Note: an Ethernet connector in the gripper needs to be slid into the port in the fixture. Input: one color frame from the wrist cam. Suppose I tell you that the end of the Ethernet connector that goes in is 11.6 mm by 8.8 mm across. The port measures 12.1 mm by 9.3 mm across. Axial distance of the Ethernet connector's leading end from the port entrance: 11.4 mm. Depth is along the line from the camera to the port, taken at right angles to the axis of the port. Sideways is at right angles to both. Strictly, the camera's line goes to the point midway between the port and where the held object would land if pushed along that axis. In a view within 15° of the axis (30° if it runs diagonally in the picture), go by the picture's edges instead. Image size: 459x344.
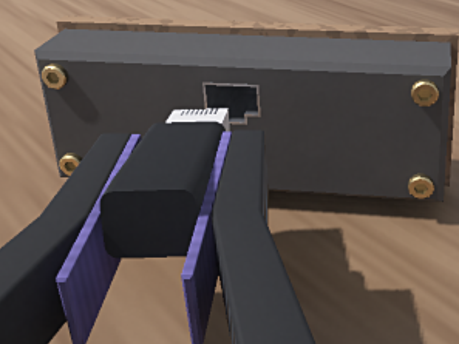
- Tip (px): [202, 123]
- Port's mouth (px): [231, 99]
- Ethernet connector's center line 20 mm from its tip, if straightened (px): [169, 172]
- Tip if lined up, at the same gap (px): [217, 122]
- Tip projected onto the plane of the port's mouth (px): [217, 100]
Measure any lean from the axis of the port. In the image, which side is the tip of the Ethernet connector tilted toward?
Left
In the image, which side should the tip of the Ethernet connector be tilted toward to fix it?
Right
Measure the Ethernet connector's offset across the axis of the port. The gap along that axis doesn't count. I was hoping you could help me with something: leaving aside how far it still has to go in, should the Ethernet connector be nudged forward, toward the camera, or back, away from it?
forward
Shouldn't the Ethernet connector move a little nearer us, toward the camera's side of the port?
Yes
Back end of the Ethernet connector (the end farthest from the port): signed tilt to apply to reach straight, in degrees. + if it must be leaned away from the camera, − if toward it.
12°
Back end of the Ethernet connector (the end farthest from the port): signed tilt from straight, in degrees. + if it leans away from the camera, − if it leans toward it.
-12°
